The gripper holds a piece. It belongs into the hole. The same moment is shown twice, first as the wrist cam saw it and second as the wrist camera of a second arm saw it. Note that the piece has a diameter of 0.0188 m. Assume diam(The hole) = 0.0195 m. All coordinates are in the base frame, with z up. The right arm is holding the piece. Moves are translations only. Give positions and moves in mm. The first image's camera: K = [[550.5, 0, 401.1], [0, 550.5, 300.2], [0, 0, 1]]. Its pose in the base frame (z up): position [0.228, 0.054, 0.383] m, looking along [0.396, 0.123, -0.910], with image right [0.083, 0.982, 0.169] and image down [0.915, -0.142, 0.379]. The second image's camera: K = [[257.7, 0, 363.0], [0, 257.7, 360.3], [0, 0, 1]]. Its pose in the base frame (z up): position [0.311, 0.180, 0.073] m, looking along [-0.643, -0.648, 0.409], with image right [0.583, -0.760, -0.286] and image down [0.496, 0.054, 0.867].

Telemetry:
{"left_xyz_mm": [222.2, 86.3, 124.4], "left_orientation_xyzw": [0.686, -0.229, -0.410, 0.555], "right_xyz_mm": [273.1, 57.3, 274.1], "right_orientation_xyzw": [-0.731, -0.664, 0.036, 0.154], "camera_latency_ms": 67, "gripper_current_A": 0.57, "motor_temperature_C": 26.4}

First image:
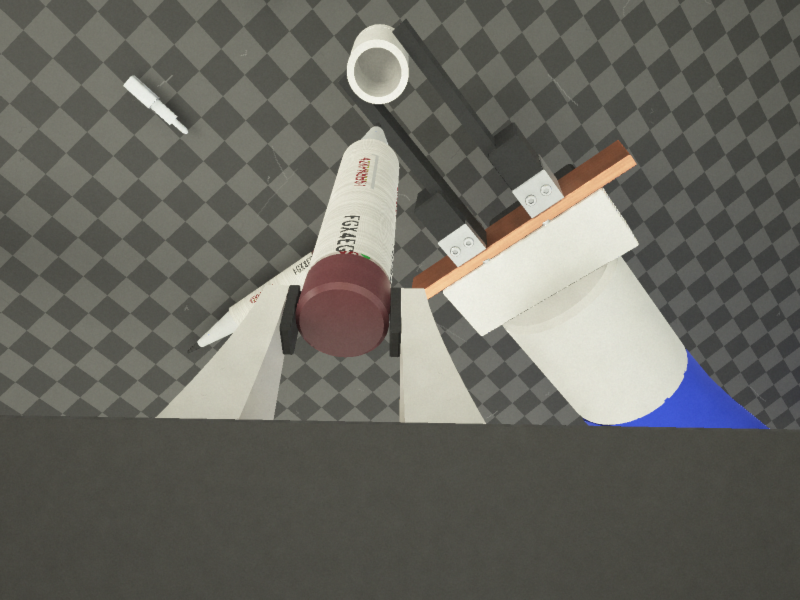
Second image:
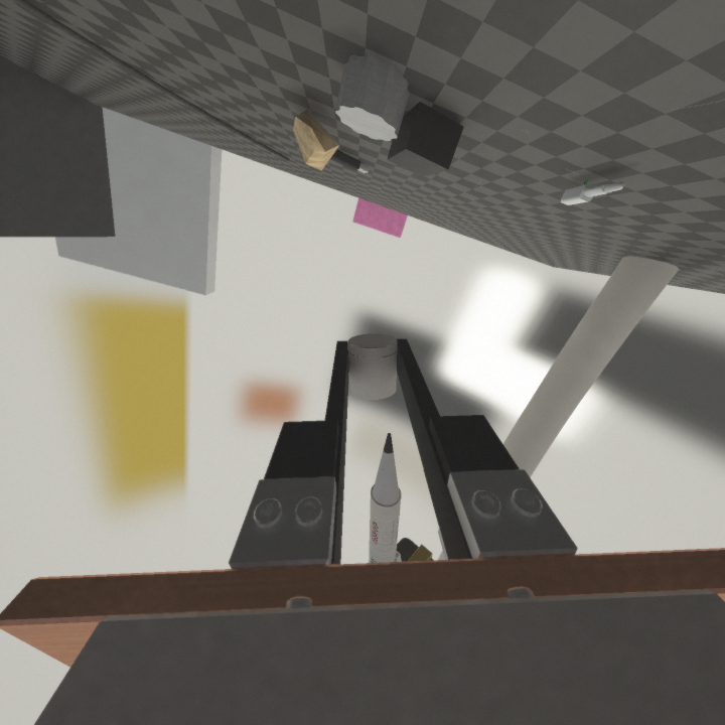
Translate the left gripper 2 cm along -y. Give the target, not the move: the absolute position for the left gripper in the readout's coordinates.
[222.2, 66.3, 124.4]
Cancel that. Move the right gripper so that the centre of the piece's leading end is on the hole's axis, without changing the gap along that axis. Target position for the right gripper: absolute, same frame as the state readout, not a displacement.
[260.4, 56.9, 277.4]
